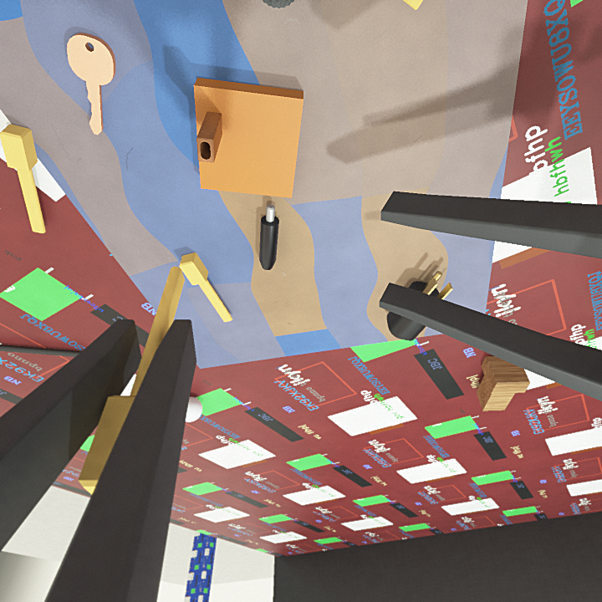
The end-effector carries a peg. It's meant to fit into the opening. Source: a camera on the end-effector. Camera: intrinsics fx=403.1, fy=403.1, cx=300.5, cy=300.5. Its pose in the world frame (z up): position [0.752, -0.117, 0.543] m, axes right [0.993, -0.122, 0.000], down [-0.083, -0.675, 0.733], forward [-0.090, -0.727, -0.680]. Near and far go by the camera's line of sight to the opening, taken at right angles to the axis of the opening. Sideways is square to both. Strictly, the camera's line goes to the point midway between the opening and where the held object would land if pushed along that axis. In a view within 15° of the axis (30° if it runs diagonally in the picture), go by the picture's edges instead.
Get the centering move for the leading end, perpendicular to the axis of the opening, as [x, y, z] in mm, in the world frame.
[-3.0, 3.4, 0.0]

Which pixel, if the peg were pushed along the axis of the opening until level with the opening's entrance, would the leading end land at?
(213, 156)

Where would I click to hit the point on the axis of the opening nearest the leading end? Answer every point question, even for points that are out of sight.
(165, 268)

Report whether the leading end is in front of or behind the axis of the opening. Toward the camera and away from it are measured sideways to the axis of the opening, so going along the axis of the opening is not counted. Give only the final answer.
behind

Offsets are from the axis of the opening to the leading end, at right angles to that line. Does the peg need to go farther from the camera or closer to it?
Closer to the camera, by 1.3 mm.

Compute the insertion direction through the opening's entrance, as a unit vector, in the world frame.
[0.00, 0.00, -1.00]

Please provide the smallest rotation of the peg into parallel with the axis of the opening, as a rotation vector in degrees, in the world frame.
[0, 0, 0]

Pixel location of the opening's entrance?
(205, 150)

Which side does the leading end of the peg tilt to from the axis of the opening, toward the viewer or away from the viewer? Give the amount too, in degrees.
0°

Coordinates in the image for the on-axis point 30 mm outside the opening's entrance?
(194, 184)

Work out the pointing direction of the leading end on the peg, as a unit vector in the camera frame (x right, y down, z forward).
[0.00, -0.73, 0.68]

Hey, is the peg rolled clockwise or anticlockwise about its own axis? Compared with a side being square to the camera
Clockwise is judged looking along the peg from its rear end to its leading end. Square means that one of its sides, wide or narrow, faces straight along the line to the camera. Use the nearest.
anticlockwise

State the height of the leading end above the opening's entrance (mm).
83.6

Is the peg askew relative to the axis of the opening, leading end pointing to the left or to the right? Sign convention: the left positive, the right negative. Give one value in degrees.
0

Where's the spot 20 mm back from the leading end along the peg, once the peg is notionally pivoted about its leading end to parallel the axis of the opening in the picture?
(164, 319)

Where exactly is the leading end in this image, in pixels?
(177, 275)

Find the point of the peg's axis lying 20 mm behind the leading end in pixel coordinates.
(164, 319)
